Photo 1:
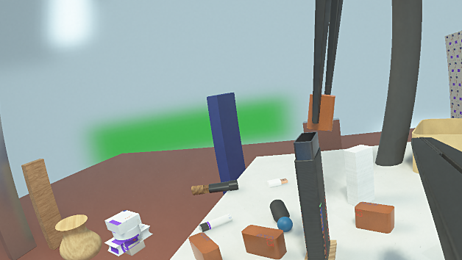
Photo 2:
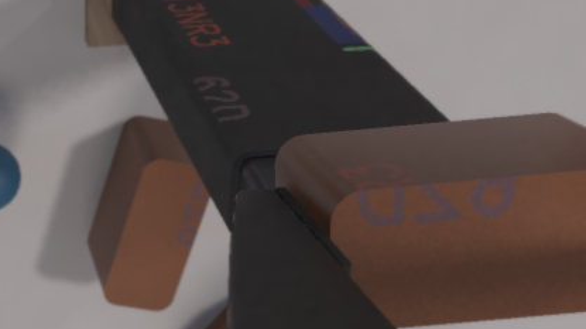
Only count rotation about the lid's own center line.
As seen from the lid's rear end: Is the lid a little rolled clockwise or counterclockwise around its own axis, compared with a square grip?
counterclockwise
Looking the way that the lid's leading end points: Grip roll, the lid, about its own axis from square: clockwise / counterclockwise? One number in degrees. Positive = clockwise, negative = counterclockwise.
-5.4
